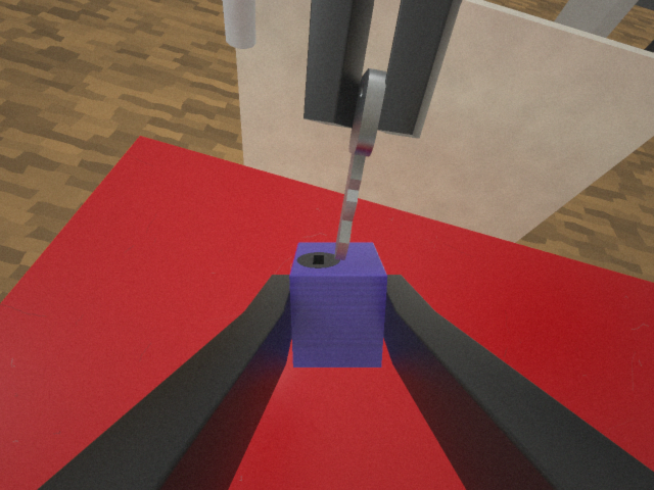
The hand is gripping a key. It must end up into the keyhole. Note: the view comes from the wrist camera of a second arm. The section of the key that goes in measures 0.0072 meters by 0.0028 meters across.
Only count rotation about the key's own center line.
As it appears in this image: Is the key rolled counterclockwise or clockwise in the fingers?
Counterclockwise
